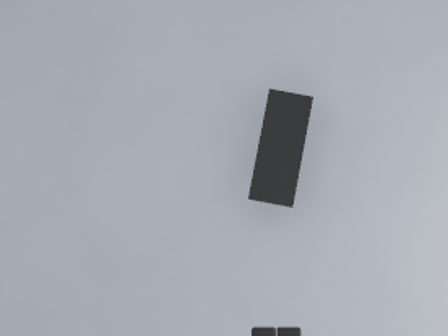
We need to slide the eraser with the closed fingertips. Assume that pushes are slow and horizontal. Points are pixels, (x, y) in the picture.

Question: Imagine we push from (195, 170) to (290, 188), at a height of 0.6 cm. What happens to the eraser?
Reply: It slides, and turns counterclockwise by about 45° (seen from above).
